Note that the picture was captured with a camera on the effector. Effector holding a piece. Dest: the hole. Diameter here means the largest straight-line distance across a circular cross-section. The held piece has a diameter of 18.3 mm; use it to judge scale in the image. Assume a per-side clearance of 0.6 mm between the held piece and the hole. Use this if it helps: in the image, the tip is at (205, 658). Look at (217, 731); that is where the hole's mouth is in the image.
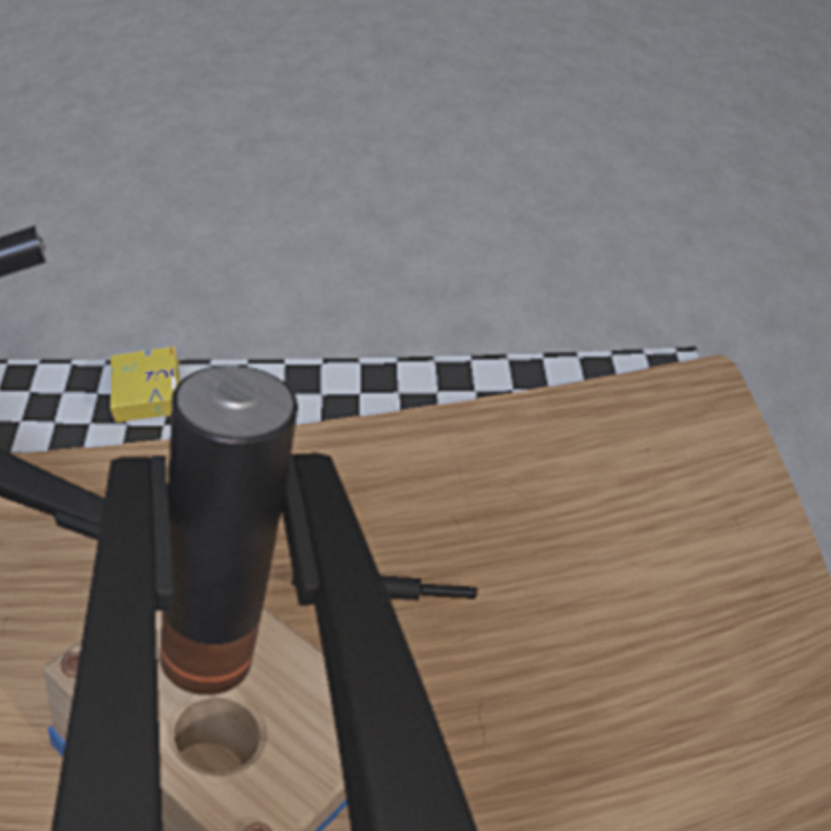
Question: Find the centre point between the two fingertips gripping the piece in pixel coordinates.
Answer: (221, 464)
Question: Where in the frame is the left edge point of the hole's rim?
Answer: (174, 724)
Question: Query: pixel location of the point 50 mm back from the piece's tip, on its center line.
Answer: (227, 476)
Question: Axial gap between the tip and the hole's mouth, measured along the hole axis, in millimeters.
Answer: 29 mm
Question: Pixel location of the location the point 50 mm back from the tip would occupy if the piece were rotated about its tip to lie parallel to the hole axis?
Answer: (230, 495)
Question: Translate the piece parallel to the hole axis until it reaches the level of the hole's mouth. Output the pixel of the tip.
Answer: (195, 717)
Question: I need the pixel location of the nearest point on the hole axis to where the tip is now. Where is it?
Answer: (231, 674)
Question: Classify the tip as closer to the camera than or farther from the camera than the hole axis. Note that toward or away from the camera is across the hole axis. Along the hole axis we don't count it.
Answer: Farther
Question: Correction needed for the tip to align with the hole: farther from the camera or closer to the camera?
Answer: Closer
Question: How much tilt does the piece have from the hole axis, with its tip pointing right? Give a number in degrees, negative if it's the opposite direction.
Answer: 1
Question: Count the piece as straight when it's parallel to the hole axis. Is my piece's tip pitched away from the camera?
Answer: No.
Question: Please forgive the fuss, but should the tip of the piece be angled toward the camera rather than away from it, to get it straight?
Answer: No
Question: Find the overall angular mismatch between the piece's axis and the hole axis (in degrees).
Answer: 5 deg
